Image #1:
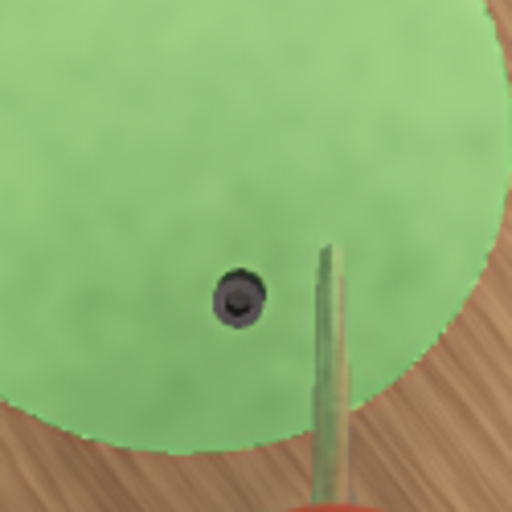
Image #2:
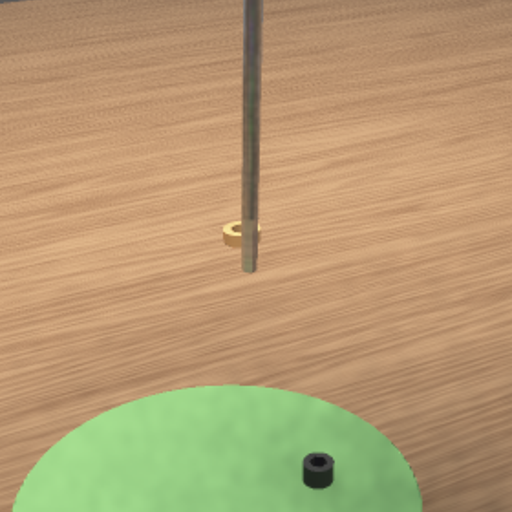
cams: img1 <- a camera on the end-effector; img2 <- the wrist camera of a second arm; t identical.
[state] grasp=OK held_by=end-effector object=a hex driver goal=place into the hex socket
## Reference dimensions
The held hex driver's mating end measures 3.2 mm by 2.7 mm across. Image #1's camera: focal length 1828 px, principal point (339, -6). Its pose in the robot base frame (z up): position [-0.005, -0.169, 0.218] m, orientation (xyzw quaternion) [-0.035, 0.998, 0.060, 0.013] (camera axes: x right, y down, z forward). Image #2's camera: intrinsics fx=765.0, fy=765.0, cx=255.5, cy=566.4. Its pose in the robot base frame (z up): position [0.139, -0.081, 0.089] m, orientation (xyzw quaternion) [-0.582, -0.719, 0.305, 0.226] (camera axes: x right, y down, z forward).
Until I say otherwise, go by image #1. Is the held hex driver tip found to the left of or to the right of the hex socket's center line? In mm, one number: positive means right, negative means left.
9.6
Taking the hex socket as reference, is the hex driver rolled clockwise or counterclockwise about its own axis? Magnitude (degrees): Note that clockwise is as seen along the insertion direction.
Hard to tell from this view: somewhere between 14° clockwise and 25° counterclockwise. A closer look or another angle would help.
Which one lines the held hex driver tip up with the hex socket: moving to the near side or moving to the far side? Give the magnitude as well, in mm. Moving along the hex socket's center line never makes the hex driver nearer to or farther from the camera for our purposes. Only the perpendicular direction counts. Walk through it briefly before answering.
Image #1: leading end at (331, 256), hex socket at (237, 303)
Image #2: leading end at (249, 270), hex socket at (318, 461)
Let g be the gap along the axis, d the offset away from image #1's camera, and s the offset to the right in image #1
s ≈ 9.6 mm
In image #1 it looks -7.7 mm out along the axis: 0.3 g + 0.95 d - 0.06 s = -7.7
In image #2 it looks 36.6 mm out along the axis: 0.79 g - 0.18 d + 0.58 s = 36.6
Solving: g = 35.1 mm, d = -18.6 mm
Answer: far side, 18.6 mm
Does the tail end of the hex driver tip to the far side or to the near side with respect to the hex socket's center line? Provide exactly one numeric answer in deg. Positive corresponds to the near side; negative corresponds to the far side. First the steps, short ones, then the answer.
Leading end at (331, 256)
50 mm back along its center line: (332, 442)
If it were straight, that would be at (310, 415)
The difference has a component of 22.4 px to the far side
At about 11.67 px/mm, that's 22.4 / 11.67 = 1.9 mm
Its tail end leans asin(1.9 / 50) = 2° that way, so its leading end points to the near side
Answer: -2
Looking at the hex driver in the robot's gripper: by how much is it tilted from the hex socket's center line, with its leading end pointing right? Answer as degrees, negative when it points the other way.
-3
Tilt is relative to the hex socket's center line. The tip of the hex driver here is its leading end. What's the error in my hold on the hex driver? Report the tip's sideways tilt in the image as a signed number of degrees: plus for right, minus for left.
-3°
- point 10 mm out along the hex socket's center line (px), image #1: (231, 326)
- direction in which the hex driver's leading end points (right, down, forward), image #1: [-0.01, -0.17, 0.99]
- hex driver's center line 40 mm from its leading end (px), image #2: (252, 20)
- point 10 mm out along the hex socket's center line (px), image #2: (319, 422)
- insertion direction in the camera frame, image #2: [0.03, 0.70, 0.71]
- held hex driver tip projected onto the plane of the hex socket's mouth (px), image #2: (254, 421)
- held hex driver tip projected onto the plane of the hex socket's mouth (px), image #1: (340, 185)
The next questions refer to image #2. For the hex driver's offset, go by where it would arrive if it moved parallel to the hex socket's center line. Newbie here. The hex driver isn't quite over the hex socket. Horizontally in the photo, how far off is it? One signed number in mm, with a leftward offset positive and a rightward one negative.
+14.0 mm
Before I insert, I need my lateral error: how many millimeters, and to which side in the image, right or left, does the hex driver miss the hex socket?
14.0 mm, left
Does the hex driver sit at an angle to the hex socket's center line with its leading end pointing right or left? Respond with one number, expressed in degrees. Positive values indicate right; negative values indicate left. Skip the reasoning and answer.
-3
